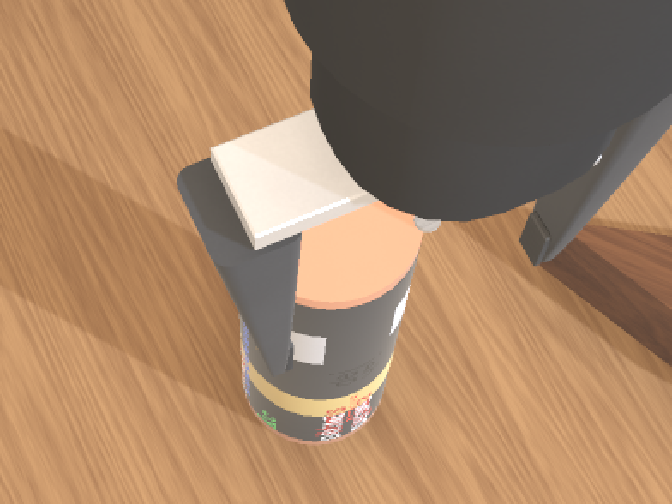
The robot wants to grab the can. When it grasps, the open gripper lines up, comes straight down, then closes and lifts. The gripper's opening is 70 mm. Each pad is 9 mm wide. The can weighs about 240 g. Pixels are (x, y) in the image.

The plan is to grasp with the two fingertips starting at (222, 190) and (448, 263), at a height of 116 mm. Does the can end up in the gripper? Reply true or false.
true
